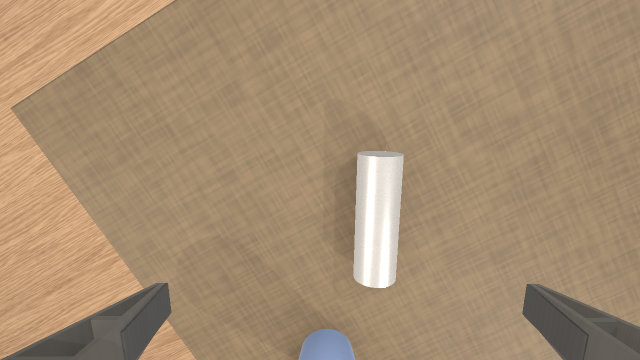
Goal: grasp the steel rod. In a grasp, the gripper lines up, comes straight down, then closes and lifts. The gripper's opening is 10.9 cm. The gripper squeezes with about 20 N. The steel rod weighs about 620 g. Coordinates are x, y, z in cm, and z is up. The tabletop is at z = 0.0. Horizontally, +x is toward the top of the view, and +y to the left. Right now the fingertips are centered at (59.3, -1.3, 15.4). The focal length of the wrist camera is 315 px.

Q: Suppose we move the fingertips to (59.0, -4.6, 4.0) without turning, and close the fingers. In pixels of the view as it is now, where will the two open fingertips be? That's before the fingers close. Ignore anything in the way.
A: (302, 203) and (467, 203)

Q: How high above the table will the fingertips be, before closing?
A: 4.0 cm

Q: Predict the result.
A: The fingers miss it, and close on air.
